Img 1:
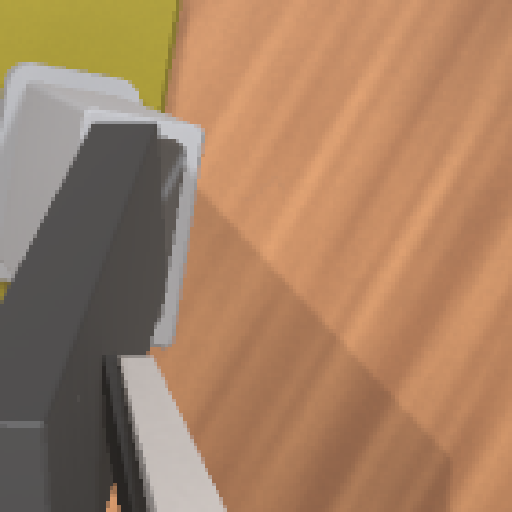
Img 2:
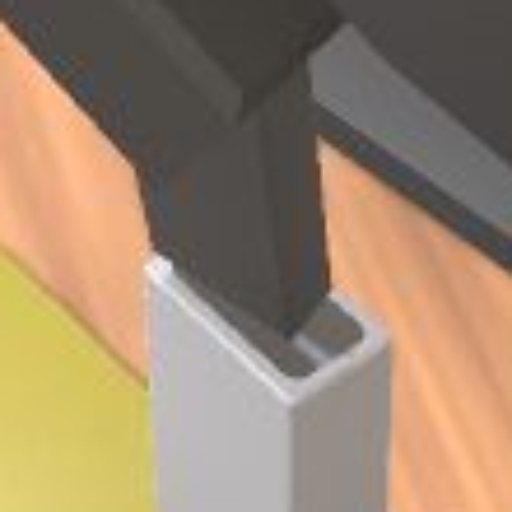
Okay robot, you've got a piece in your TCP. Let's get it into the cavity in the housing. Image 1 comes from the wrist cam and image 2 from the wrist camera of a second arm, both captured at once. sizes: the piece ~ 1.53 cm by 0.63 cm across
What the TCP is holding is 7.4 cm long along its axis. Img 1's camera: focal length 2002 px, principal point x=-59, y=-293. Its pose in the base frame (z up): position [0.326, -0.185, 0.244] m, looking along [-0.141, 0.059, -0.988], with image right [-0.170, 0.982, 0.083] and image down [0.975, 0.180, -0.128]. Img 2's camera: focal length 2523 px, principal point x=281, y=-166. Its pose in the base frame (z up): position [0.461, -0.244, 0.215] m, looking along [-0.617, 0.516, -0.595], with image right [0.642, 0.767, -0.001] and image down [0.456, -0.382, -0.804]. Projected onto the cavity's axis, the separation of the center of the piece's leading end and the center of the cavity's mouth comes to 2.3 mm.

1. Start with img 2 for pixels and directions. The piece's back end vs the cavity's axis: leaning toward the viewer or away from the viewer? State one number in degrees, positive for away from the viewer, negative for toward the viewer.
-18

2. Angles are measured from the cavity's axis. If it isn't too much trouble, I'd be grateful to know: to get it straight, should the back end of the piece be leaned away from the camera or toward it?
Away

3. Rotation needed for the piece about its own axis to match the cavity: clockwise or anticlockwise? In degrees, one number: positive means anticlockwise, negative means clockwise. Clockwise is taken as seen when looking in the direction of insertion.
-13

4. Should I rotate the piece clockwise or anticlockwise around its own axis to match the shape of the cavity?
clockwise

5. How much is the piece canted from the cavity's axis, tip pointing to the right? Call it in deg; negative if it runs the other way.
4

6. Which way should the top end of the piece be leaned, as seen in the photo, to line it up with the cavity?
Right

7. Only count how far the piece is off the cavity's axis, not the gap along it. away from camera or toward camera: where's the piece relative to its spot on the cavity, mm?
away from camera, 1 mm

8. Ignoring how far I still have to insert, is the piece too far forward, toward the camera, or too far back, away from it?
It's too far back.
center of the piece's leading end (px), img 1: x=129, y=202
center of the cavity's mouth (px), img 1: x=129, y=228
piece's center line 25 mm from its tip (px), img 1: x=98, y=286
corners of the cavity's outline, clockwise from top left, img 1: x=99, y=126, x=188, y=141, x=159, y=331, x=69, y=316
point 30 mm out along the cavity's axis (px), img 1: x=195, y=276
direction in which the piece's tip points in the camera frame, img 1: [0.19, -0.03, 0.98]
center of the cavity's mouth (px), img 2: x=267, y=299
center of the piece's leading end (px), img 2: x=241, y=269
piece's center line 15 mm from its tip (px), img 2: x=228, y=188
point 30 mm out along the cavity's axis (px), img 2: x=265, y=37
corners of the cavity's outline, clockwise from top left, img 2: x=165, y=266, x=241, y=220, x=372, y=334, x=294, y=385
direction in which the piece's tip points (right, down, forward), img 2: [0.06, 0.58, 0.81]
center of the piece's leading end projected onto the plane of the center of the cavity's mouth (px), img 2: x=241, y=287
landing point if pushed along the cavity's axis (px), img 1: x=125, y=199
